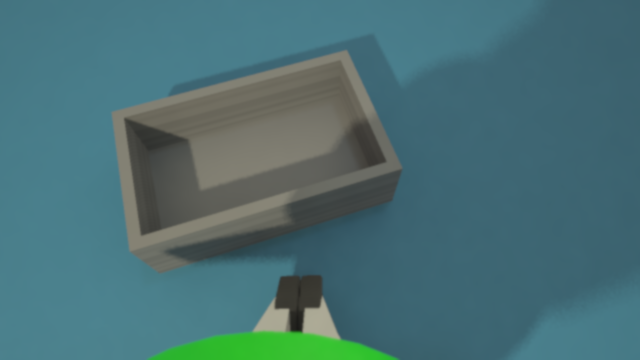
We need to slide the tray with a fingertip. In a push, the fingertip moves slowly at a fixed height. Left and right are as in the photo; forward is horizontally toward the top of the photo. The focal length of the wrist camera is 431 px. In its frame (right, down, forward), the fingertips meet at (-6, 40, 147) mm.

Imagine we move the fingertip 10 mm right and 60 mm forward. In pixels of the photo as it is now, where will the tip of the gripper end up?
(329, 146)

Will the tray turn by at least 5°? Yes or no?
Yes
